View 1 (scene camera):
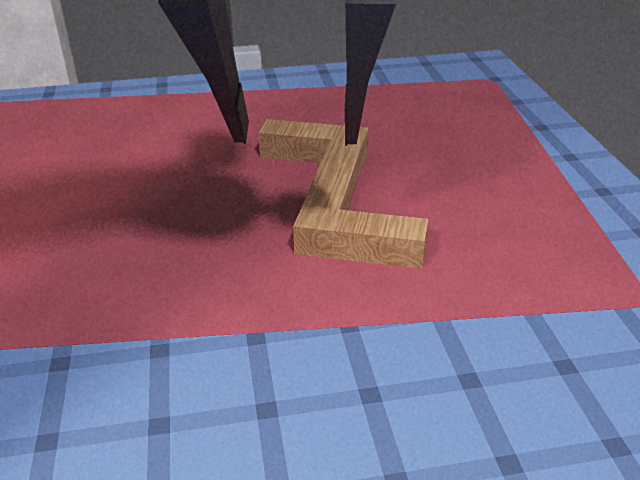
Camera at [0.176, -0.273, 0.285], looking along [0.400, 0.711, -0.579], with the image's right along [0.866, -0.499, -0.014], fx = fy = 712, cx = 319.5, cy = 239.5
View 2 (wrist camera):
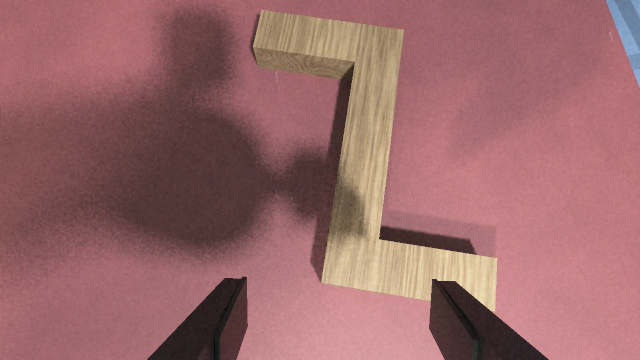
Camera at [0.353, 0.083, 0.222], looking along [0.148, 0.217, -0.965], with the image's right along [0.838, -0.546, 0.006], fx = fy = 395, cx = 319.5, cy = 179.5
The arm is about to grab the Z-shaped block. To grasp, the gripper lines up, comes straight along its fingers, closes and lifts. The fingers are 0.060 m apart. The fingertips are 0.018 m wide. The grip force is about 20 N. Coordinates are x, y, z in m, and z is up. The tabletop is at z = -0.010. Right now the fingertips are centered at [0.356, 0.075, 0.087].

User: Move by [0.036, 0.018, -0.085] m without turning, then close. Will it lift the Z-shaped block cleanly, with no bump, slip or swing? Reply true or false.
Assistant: false
